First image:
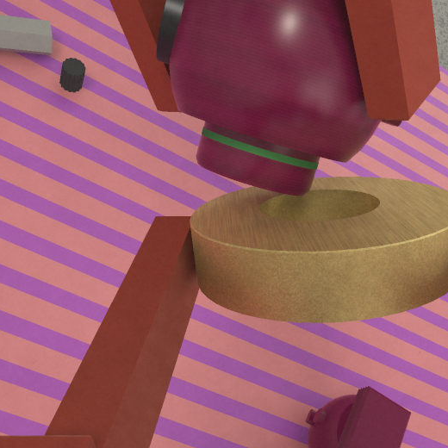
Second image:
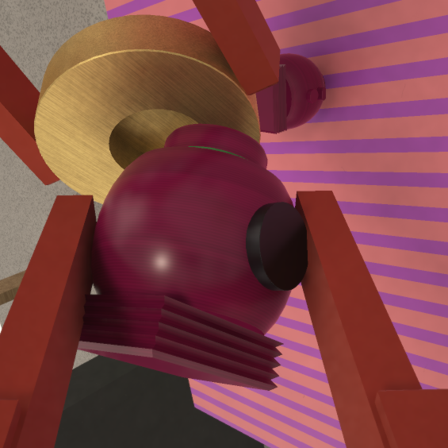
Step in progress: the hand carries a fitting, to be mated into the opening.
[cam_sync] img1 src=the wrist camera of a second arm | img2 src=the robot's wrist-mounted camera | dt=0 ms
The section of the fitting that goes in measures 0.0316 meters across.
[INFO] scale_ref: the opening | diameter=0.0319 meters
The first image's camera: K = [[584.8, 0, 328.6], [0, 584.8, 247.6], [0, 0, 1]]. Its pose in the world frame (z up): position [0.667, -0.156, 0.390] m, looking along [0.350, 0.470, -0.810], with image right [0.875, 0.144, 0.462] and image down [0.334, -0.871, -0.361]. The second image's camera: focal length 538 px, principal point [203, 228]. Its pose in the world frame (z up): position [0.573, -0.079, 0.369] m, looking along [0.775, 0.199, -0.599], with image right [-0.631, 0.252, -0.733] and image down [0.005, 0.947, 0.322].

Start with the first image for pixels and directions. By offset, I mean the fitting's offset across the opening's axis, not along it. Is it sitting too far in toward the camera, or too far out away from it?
Too far out away from it
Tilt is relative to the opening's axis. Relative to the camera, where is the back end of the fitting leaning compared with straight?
Away from the camera
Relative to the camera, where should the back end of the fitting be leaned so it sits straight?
Toward the camera
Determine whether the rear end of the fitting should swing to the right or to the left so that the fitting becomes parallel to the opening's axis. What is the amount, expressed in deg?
left, 20.6°
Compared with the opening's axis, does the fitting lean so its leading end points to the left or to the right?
left
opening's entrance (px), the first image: [319, 203]
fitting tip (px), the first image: [252, 178]
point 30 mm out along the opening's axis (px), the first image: [313, 87]
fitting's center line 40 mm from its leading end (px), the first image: [295, 29]
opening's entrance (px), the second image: [159, 147]
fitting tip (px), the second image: [216, 149]
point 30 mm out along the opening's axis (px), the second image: [157, 223]
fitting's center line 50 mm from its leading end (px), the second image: [183, 310]
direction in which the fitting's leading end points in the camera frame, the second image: [0.19, -0.93, 0.32]
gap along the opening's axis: 6.6 mm
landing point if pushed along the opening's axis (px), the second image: [216, 134]
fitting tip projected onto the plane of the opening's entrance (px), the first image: [254, 201]
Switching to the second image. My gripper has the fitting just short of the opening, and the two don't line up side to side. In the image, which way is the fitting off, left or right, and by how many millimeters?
Right, 17.9 mm
